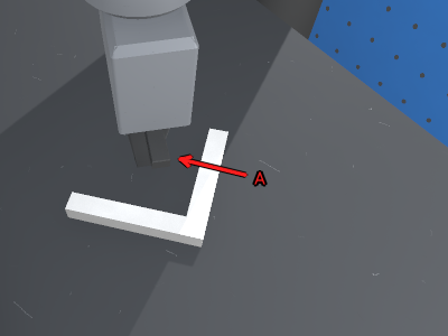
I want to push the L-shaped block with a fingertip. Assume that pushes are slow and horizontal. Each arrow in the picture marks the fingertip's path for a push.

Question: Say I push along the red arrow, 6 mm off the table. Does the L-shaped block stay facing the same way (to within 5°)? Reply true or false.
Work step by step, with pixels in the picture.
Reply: The push goes from (245, 174) to (180, 159).
In the picture, it goes mostly left.
The center of mass is at (169, 199).
The push's line passes above the center of mass.
Pushing left, above the center of mass, turns it counterclockwise.
Answer: false
